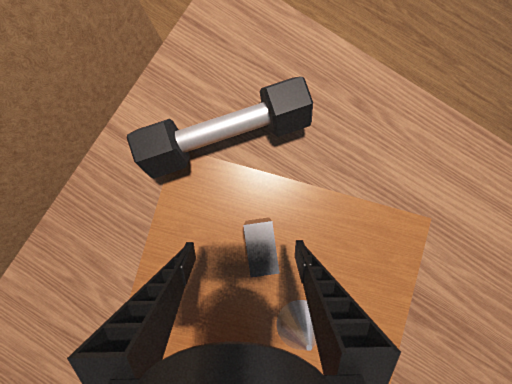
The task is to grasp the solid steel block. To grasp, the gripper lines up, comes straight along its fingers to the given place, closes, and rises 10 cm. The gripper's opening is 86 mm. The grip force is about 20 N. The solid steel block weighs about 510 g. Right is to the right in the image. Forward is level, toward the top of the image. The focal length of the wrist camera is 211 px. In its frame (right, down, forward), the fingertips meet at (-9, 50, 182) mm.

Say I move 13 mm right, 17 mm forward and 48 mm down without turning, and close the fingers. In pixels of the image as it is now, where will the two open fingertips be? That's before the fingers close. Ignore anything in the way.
(220, 223) and (298, 222)

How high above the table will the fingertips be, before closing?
21 mm

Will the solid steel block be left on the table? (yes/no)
no

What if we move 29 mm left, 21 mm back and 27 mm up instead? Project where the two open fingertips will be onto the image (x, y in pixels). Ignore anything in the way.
(143, 289) and (261, 286)

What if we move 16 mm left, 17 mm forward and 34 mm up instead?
(159, 237) and (281, 235)
